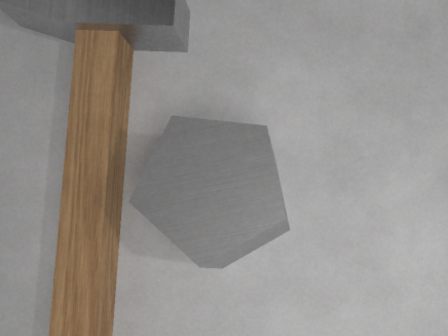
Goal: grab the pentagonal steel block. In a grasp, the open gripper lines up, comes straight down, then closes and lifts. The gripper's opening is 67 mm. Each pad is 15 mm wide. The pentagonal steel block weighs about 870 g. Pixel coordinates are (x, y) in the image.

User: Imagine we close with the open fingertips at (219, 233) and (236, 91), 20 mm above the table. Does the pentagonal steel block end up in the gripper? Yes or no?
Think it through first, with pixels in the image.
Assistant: Way in: a finger hits the pentagonal steel block at (224, 230).
Answer: No
